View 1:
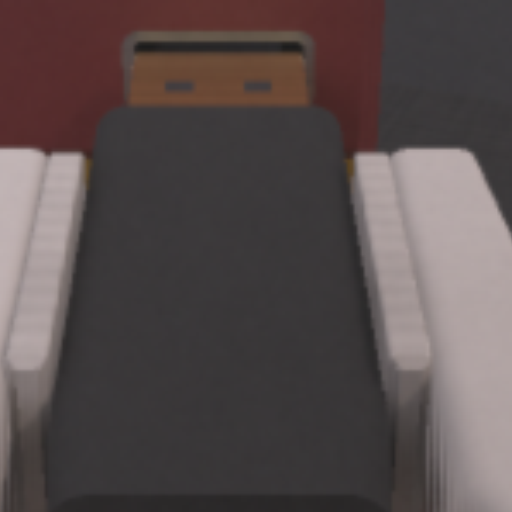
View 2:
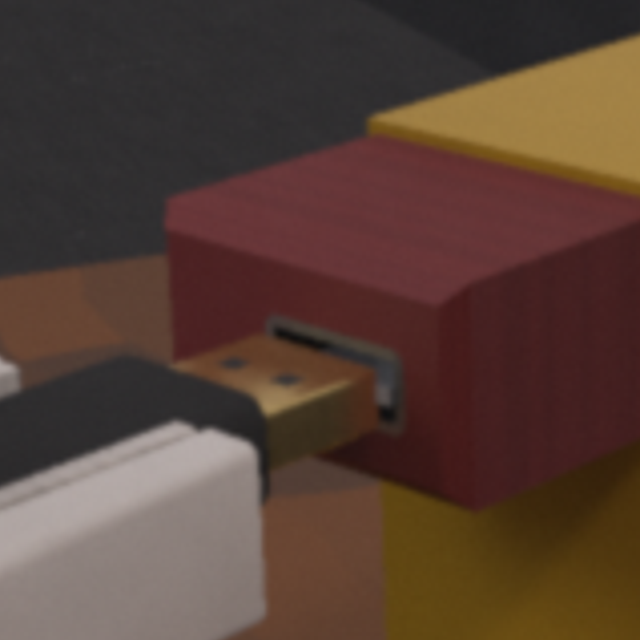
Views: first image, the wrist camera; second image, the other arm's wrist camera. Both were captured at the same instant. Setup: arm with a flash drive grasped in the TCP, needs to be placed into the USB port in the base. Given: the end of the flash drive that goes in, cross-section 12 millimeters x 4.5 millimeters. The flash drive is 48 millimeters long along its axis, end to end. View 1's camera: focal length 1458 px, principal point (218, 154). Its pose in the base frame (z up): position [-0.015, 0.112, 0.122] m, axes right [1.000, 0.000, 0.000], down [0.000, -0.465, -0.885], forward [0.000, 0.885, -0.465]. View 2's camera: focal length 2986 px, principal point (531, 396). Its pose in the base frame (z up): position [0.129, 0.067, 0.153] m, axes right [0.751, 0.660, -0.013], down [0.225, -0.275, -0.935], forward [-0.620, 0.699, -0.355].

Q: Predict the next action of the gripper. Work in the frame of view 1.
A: It's lined up and straight, so push it straight in.
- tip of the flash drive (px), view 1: (218, 81)
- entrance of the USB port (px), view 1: (218, 72)
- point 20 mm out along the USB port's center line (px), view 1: (218, 210)
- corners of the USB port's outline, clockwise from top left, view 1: (133, 41), (304, 41), (302, 102), (135, 102)
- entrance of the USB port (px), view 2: (334, 374)
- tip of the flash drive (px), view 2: (319, 380)
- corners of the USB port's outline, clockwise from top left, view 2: (272, 324), (395, 361), (397, 425), (275, 386)
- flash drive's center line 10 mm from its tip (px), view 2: (216, 419)
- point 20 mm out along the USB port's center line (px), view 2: (123, 455)
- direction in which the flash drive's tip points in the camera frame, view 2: [0.66, -0.28, 0.70]
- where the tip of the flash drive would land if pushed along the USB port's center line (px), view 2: (334, 374)
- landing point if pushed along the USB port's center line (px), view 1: (218, 72)
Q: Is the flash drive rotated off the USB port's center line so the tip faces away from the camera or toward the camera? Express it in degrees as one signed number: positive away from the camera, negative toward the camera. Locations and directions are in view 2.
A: 0
